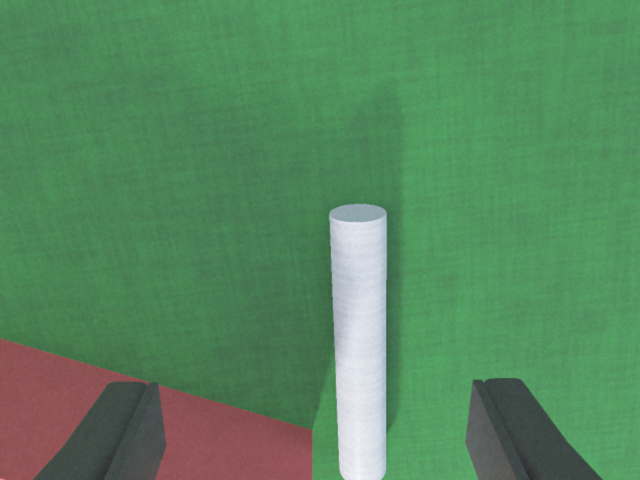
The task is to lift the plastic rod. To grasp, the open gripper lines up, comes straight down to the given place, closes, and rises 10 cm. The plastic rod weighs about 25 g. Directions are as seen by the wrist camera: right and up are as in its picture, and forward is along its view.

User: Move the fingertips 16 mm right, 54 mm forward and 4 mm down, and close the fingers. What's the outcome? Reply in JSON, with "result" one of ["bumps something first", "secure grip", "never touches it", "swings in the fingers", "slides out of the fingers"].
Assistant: {"result": "never touches it"}
